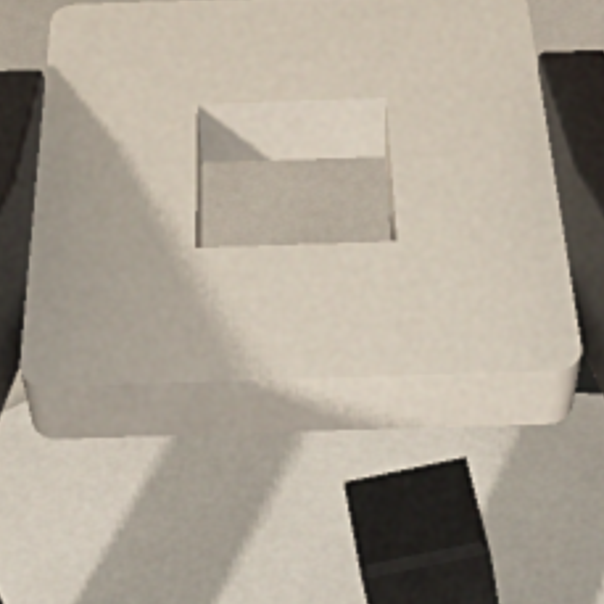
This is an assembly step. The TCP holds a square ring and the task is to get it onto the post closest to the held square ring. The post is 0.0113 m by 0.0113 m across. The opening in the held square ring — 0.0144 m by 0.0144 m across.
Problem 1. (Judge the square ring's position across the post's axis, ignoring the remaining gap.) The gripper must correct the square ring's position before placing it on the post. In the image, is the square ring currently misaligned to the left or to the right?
To the left
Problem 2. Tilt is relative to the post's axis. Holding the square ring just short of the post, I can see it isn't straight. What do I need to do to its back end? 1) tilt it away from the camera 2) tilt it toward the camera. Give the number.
1
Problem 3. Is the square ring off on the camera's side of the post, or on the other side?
the other side
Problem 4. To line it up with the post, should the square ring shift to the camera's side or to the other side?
the camera's side
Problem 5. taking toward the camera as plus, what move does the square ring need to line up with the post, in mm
+1.2 mm
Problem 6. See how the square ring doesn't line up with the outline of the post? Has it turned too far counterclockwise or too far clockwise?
clockwise
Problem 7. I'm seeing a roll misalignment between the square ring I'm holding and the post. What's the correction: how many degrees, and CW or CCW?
6° CCW
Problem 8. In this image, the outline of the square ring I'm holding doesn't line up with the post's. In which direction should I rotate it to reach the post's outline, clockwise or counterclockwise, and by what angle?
Counterclockwise, 6°.
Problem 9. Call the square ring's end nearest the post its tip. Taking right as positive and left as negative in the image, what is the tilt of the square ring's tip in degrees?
-8°
